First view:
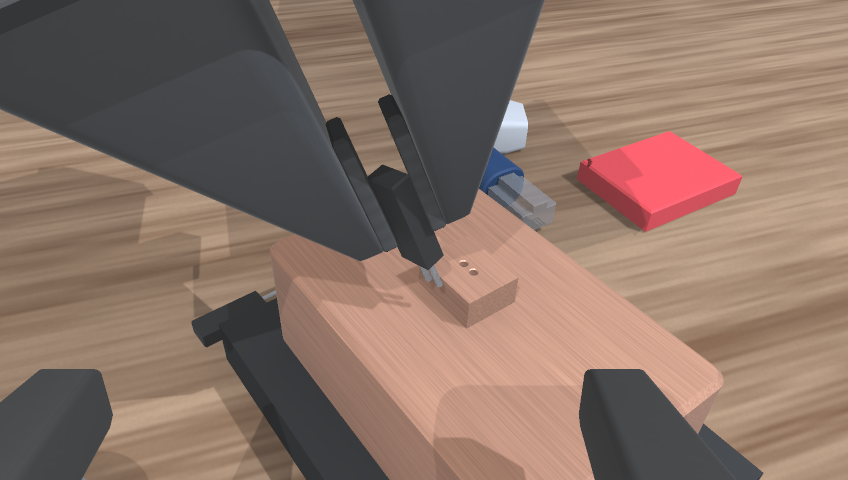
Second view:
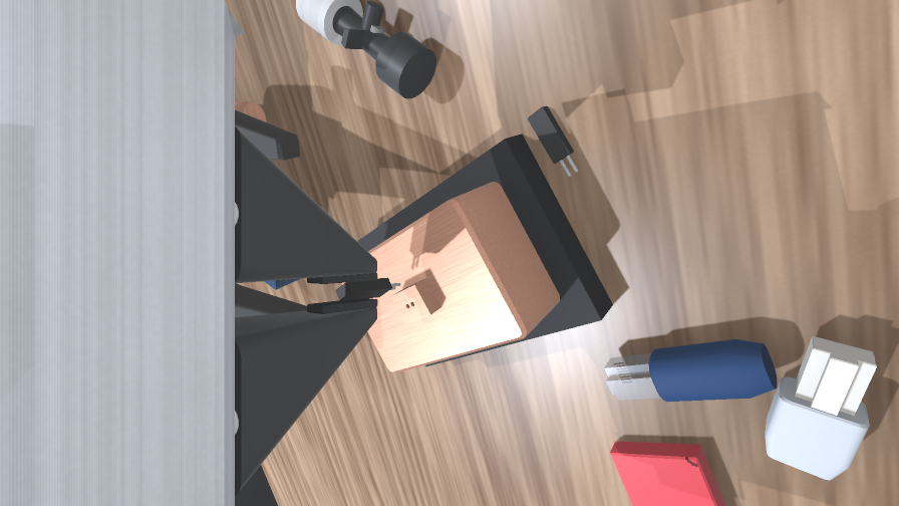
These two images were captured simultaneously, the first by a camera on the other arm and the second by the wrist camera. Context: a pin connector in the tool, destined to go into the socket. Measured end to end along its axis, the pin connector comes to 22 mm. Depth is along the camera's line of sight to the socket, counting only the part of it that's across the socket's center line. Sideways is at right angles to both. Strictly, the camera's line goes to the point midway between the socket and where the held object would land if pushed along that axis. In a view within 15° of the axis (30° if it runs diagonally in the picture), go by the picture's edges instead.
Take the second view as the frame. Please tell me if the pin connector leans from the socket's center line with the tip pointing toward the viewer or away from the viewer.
away

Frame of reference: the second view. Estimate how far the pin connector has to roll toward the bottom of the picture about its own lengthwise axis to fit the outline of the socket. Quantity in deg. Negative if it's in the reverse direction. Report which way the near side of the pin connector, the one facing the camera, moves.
8

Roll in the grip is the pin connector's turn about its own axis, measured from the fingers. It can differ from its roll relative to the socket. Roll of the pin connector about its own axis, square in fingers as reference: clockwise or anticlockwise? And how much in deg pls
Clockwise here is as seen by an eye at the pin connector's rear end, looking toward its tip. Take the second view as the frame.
29 degrees anticlockwise
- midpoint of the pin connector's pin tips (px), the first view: (434, 282)
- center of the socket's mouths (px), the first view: (468, 267)
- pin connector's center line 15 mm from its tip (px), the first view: (403, 212)
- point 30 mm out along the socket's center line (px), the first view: (484, 105)
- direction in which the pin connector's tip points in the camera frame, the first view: [0.31, 0.71, 0.63]
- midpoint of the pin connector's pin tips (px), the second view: (397, 286)
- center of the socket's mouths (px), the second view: (410, 305)
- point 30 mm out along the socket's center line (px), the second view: (336, 352)
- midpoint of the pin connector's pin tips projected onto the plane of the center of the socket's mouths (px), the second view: (398, 285)
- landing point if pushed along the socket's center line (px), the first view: (434, 285)
